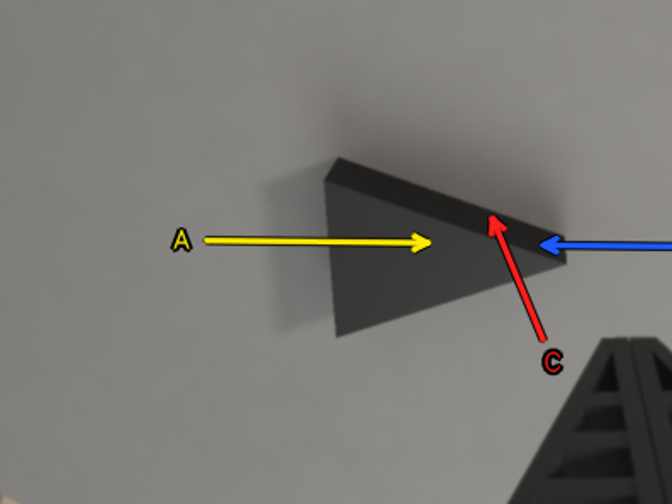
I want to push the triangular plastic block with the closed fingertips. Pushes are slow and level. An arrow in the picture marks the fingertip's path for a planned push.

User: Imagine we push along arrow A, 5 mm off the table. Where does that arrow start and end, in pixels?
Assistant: From (206, 240) to (427, 242)

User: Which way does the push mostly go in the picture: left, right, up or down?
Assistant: right

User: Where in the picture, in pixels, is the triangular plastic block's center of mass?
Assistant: (413, 248)

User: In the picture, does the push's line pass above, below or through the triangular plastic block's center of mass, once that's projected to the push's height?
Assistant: Through it

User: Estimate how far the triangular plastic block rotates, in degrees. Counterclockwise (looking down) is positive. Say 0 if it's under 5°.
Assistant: 0
